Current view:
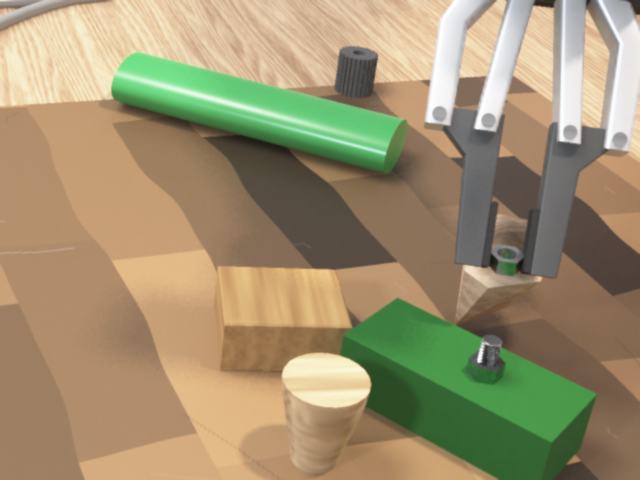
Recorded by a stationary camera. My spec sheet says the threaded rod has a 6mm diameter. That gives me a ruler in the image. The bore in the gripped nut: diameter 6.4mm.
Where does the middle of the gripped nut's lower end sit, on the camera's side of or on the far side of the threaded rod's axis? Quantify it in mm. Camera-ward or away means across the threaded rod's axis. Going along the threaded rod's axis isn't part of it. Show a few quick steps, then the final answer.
Bottom at [504, 267], threaded rod at [492, 340]
Gap along the axis ≈ 8.5 mm
Pushed straight on, it lands at [498, 290]
Its miss has a component of 49.8 px away from the camera
Scale that way ≈ 1.71 px/mm
Offset = 49.8 / 1.71 = 29.1 mm
Answer: 29.1 mm to the far side
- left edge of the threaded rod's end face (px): [482, 337]
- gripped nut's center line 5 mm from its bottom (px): [507, 253]
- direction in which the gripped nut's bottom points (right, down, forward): [-0.10, 0.84, 0.53]
